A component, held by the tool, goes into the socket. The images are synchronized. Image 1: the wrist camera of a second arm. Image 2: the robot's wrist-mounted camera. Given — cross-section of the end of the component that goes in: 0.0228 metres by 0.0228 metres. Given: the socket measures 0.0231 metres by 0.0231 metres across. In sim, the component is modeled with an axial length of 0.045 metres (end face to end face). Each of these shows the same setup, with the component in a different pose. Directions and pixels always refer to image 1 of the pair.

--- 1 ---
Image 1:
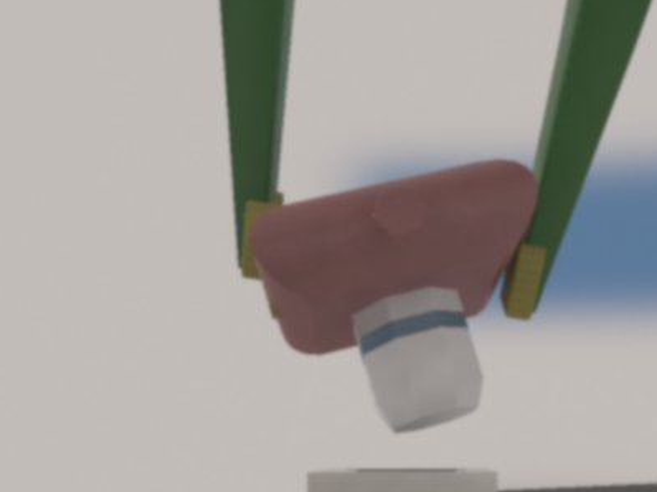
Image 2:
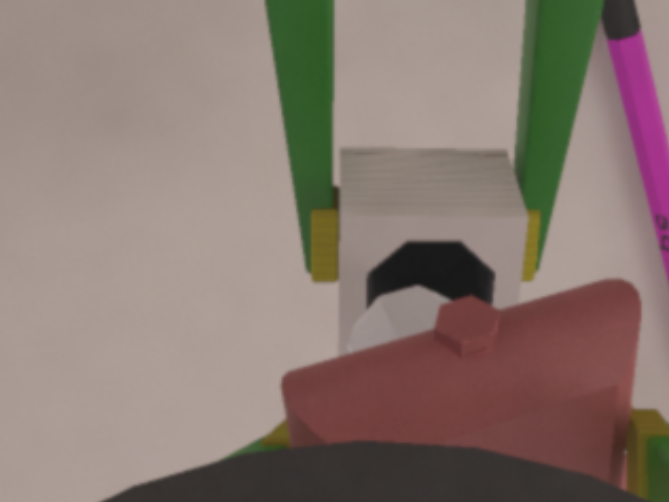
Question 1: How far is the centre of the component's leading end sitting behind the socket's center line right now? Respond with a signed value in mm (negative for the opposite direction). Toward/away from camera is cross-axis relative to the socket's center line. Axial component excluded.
-0.2
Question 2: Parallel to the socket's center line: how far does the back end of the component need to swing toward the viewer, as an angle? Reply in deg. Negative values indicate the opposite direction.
6
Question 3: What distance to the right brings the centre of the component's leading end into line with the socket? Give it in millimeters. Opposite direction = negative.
-6.2
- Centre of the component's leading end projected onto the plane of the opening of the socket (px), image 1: (436,470)

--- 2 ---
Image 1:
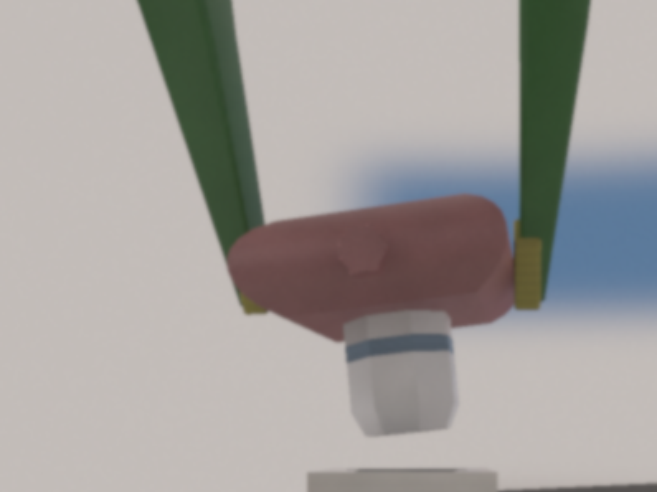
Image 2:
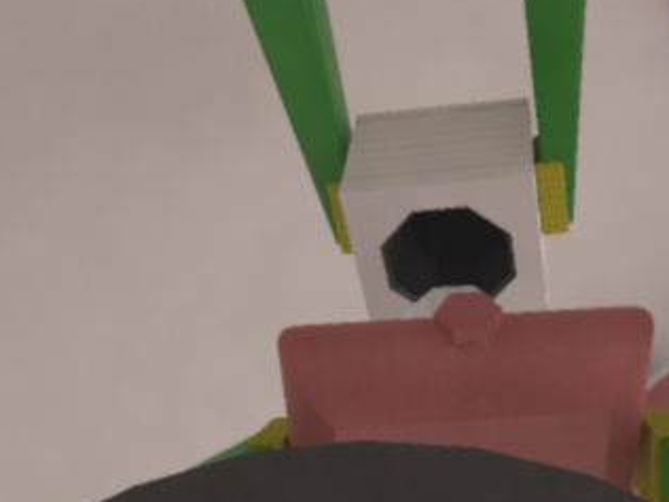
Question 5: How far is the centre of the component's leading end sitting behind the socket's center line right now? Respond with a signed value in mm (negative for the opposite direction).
8.7
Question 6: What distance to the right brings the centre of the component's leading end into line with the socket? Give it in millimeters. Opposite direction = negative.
-0.4
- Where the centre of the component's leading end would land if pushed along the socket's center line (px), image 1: (408,469)
